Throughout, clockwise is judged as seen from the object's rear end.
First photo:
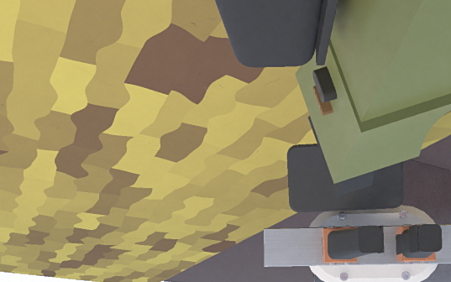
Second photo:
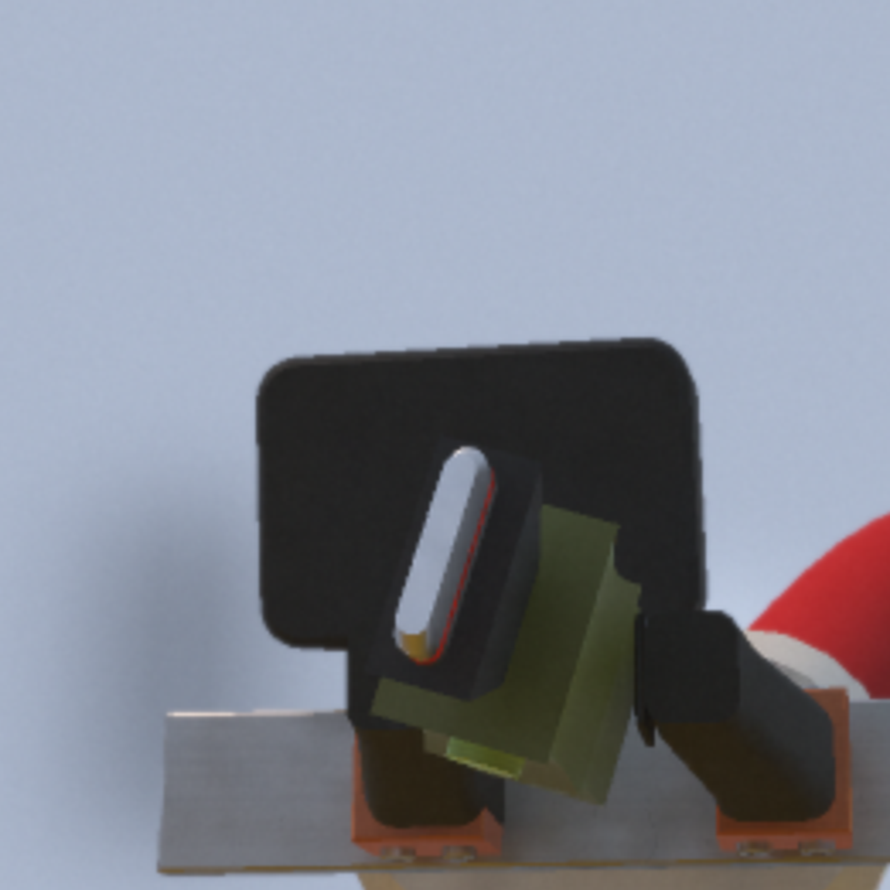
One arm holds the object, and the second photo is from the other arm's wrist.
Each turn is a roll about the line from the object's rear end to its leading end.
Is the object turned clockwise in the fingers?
No
